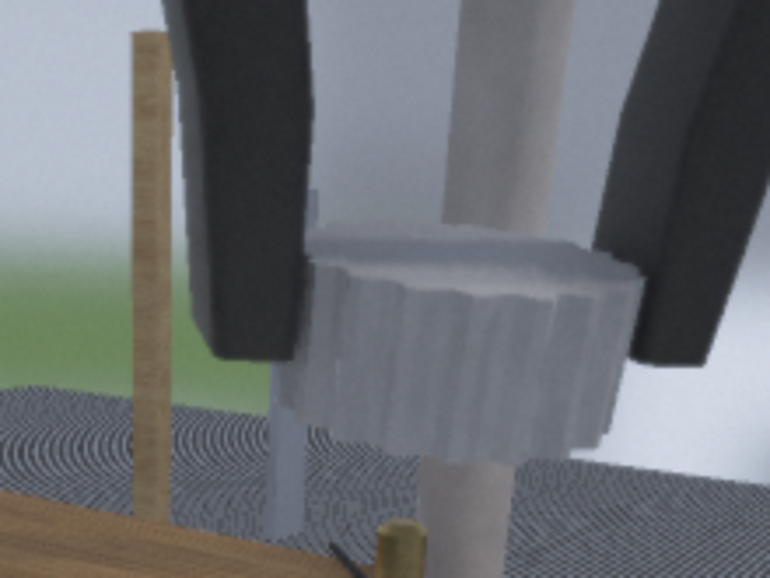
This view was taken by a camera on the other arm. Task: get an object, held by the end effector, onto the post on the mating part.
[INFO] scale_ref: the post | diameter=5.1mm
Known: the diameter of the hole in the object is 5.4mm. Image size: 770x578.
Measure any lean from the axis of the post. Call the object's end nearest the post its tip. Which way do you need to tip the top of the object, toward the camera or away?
away
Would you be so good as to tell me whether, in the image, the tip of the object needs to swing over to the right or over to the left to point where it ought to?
It needs to swing 3° over to the right.
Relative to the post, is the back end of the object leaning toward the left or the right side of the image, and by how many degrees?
Toward the right side, 3 degrees
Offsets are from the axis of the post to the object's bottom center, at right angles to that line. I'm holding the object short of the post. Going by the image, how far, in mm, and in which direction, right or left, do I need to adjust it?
2.6 mm, left
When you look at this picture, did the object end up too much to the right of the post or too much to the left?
right
